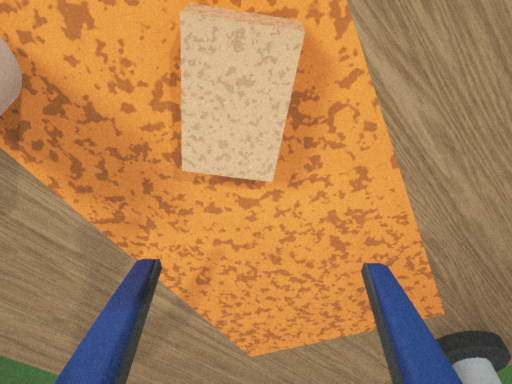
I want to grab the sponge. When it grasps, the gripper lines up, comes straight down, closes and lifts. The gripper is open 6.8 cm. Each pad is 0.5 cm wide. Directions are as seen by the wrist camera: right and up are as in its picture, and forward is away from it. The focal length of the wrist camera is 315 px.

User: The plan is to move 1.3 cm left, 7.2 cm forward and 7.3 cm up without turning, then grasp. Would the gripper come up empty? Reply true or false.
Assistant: false

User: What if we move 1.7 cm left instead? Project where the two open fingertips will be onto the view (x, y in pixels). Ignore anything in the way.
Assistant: (111, 262) and (311, 266)

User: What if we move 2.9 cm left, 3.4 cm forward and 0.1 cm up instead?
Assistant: (118, 243) and (270, 246)

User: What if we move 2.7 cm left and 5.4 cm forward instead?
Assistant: (140, 239) and (273, 241)

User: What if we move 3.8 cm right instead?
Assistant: (271, 262) and (473, 266)

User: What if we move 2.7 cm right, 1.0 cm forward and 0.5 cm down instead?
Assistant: (243, 270) and (427, 274)

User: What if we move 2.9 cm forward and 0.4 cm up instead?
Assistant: (181, 238) and (339, 240)

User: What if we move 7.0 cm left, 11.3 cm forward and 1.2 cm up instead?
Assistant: (110, 209) and (207, 211)
